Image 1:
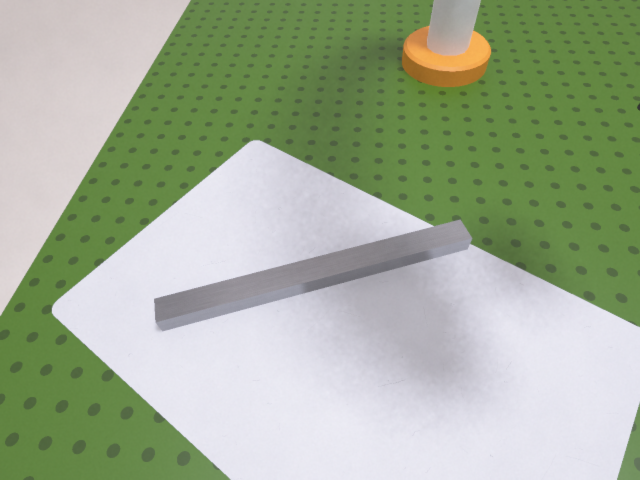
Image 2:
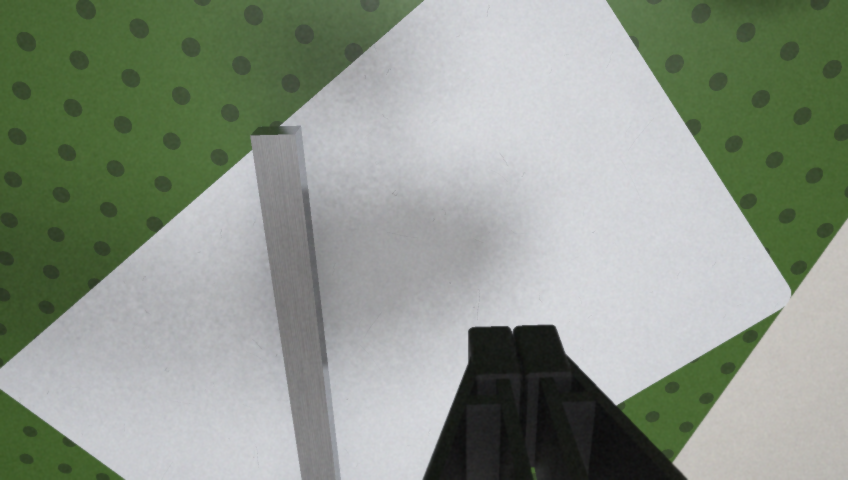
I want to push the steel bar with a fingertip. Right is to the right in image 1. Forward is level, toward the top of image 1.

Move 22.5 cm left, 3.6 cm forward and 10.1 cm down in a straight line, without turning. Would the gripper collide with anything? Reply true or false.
false
